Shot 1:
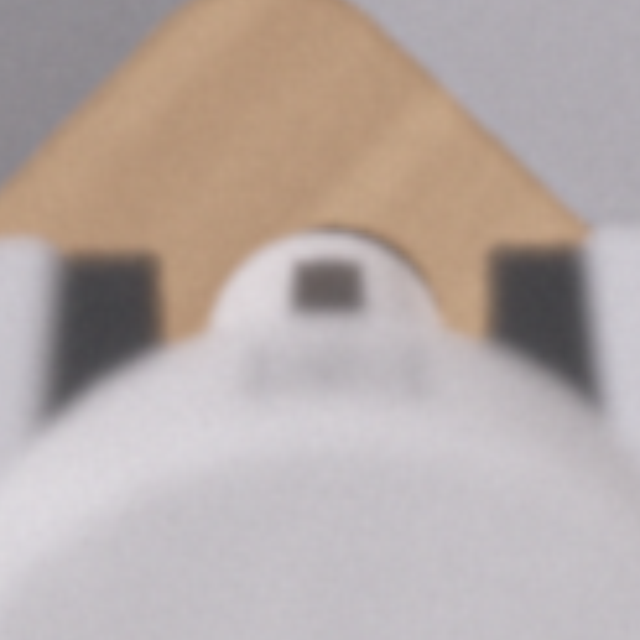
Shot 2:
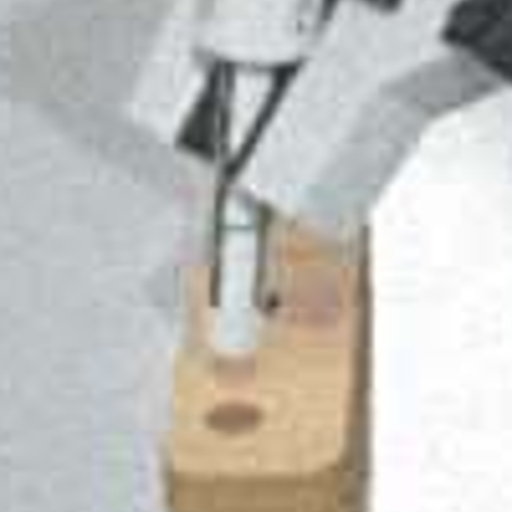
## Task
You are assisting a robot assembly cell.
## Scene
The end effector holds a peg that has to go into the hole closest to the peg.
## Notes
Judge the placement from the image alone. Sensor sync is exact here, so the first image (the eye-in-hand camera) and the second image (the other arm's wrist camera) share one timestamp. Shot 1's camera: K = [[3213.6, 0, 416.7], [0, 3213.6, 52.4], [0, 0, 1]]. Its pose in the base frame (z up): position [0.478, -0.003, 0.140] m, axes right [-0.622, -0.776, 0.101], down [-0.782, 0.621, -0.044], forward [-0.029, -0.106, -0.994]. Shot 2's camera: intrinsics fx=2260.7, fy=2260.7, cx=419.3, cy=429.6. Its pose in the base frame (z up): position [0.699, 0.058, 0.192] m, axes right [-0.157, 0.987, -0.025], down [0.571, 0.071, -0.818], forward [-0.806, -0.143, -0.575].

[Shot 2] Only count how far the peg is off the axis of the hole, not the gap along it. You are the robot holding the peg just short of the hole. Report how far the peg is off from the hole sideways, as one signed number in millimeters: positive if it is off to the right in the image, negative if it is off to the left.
+0.7 mm

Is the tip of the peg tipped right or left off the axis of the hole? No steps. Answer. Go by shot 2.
left

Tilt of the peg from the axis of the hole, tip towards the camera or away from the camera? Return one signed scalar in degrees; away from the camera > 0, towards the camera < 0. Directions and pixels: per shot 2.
-1

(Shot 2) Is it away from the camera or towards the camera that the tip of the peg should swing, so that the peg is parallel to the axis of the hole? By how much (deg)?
1° away

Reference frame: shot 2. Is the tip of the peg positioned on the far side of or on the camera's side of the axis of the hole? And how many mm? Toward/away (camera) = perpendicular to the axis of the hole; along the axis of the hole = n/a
1.1 mm to the camera's side

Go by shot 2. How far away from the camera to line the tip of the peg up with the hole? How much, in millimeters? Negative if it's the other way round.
1.1
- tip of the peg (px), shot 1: (325,348)
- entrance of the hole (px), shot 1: (336,333)
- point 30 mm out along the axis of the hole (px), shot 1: (425,383)
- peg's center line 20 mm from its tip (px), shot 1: (327,478)
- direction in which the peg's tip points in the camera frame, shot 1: [-0.03, -0.07, 1.00]
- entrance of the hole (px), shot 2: (234,417)
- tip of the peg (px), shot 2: (233,339)
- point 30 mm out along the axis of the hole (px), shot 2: (216,212)
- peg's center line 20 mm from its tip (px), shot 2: (243,197)
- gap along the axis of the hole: 12.4 mm
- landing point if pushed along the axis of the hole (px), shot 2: (240,422)
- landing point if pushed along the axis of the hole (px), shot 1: (299,331)
